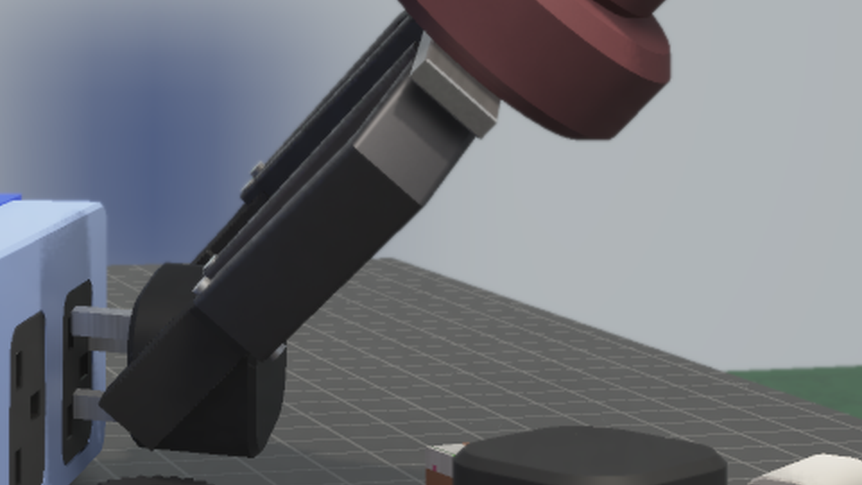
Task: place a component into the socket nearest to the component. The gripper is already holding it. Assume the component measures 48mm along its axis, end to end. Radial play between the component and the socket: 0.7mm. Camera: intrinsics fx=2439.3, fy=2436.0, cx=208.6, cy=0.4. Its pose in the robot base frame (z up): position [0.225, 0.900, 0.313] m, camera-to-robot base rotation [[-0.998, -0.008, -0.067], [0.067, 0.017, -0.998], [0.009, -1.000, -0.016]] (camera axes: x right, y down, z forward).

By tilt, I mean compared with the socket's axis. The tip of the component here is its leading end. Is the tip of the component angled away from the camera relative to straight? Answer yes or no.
yes
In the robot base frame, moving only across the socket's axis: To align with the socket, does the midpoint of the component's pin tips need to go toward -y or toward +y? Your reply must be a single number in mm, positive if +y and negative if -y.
-0.2
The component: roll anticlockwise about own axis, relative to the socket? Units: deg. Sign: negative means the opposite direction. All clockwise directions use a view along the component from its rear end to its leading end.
13
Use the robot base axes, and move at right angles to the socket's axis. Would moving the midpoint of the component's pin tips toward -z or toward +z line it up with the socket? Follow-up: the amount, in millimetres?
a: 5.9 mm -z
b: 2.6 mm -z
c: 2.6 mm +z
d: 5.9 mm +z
a
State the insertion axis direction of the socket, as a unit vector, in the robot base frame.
[0.98, -0.21, 0.00]
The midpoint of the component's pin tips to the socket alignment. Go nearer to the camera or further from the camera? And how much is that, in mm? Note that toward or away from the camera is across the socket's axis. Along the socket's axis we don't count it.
Unclear from this view: somewhere between 2.0 mm nearer and 8.0 mm further. A closer look or another angle would help.
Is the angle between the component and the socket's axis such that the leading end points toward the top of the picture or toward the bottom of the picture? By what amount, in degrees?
3 deg up
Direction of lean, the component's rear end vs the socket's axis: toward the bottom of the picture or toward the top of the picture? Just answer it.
Down
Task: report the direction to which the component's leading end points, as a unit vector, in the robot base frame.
[0.96, -0.27, 0.04]
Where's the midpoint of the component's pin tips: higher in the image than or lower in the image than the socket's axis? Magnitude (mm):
5.8 mm higher
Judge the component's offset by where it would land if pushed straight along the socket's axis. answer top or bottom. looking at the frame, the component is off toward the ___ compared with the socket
top
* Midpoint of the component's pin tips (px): [82, 347]
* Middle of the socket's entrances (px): [78, 371]
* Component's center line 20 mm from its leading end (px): [160, 354]
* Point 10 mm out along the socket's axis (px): [117, 372]
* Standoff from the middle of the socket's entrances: 1.2 mm
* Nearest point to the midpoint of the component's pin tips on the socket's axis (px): [82, 371]
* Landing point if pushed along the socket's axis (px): [78, 347]
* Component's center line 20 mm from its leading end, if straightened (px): [161, 350]
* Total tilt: 4 deg
